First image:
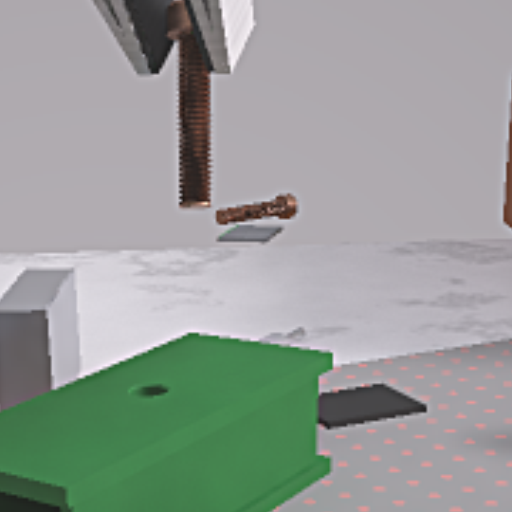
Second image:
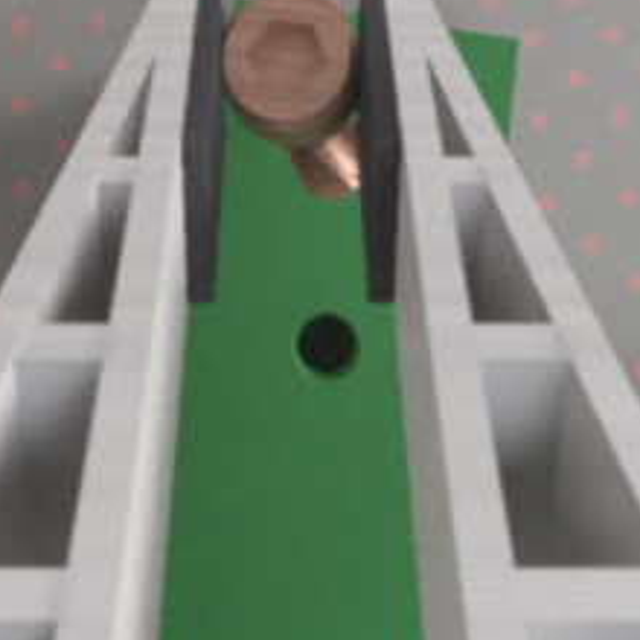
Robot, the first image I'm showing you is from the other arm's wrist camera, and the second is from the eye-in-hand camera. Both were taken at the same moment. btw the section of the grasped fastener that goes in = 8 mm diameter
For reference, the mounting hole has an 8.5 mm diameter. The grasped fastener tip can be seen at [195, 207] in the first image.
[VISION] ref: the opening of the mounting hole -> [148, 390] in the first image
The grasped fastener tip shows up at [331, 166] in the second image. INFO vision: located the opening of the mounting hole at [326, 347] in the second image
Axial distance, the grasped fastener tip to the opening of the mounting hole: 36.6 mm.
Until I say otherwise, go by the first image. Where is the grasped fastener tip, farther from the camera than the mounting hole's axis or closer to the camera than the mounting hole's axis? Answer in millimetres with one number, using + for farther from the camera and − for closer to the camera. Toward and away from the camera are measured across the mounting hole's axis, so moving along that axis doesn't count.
24.1

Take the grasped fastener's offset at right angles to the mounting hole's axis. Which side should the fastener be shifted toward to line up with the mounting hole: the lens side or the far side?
the lens side

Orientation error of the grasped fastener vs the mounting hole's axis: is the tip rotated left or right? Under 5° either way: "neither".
neither

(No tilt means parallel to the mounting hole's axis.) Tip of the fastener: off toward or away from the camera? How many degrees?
Toward, 17°

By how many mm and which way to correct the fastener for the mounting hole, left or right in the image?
12.3 mm left
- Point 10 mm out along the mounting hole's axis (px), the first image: [146, 347]
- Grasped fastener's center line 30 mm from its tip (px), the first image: [194, 74]
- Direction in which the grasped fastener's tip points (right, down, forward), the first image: [0.02, 0.99, 0.11]
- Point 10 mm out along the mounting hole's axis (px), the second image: [328, 362]
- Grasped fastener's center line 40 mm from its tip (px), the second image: [293, 74]
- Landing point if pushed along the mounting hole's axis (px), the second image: [323, 148]
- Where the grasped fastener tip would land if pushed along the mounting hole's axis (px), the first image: [199, 358]

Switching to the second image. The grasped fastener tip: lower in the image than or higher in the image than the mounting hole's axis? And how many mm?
Higher, 27.0 mm
